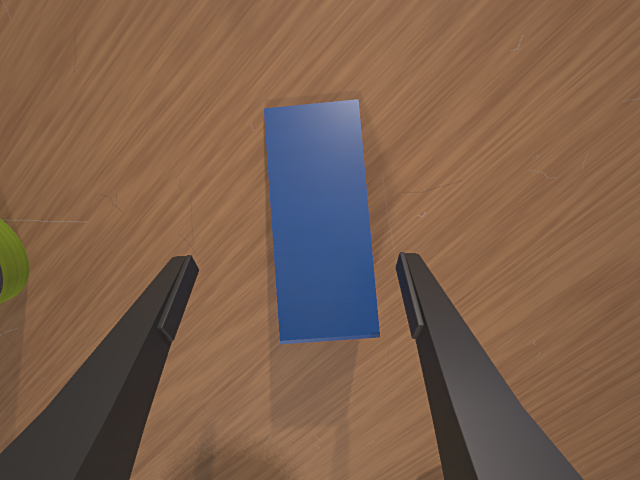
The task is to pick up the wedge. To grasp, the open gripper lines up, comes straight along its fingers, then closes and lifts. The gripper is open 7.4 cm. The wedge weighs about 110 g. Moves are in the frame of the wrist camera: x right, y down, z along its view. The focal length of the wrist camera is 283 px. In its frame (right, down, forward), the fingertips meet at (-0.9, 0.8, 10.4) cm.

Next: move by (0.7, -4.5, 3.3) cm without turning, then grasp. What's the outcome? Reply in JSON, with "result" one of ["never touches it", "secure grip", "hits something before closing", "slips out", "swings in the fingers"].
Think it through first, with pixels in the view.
Open fingertips: (240, 165) and (392, 162)
Their height above the table: 1.7 cm
Way in: clear.
The fingers overlap it by 0.2 cm from their tips.
They meet a corner or a slope.
That's too steep for friction to hold.
Answer: {"result": "slips out"}

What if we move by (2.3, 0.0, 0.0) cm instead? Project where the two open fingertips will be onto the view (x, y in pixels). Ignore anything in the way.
(257, 262) and (459, 259)

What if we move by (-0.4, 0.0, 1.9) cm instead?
(206, 258) and (376, 256)

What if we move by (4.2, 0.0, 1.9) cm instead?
(311, 258) and (481, 256)

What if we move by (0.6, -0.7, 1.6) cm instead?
(227, 243) and (402, 240)

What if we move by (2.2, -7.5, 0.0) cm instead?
(255, 57) and (456, 53)

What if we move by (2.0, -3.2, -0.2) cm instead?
(249, 173) and (454, 170)

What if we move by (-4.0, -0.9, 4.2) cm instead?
(155, 239) and (297, 237)

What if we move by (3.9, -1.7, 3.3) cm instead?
(305, 221) and (459, 218)
